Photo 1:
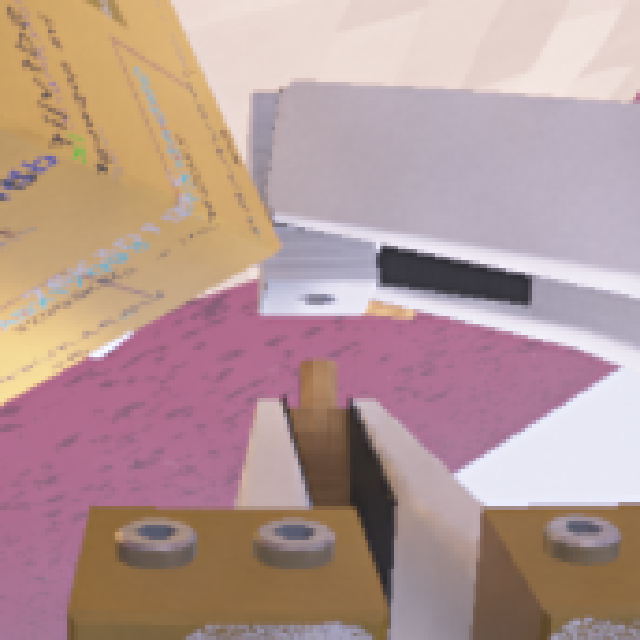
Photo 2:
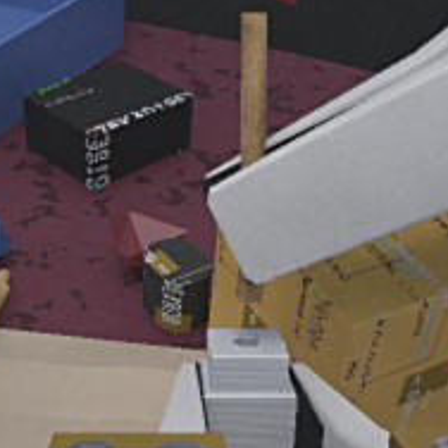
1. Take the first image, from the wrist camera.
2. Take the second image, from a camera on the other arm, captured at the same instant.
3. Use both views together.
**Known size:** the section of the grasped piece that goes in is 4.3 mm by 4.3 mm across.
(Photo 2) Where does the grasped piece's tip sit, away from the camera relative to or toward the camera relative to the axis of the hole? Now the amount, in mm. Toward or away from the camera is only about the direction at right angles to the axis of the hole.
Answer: 0.0 mm
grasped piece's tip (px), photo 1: (317, 362)
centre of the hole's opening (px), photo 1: (316, 300)
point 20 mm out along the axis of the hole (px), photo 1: (319, 464)
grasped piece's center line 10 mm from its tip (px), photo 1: (318, 445)
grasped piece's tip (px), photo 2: (249, 298)
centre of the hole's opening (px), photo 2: (247, 340)
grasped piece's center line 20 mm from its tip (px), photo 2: (252, 183)
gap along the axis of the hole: 7.7 mm
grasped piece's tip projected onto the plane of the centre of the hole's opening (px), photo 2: (247, 341)
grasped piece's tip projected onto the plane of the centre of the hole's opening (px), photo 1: (316, 300)
